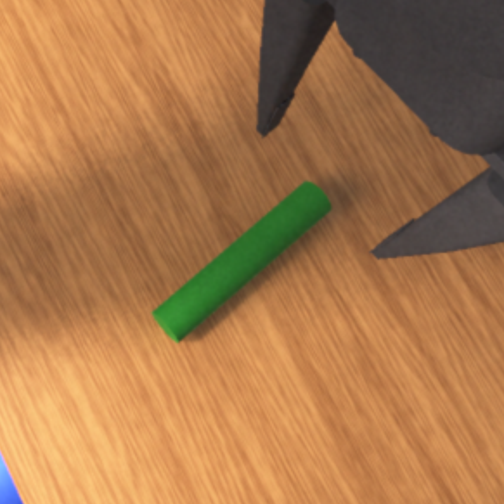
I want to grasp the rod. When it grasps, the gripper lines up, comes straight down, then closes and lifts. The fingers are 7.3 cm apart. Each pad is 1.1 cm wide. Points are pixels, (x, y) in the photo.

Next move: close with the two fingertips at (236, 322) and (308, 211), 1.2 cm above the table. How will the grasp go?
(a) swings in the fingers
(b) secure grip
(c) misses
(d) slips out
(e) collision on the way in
e
